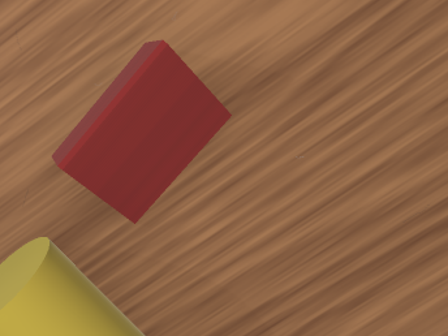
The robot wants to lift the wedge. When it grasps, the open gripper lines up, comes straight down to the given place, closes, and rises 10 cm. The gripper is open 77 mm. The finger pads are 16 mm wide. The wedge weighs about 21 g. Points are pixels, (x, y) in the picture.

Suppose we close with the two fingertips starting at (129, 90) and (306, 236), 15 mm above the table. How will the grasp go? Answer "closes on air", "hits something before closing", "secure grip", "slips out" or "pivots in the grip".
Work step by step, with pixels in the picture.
Way in: a finger hits the wedge at (110, 112).
Answer: hits something before closing
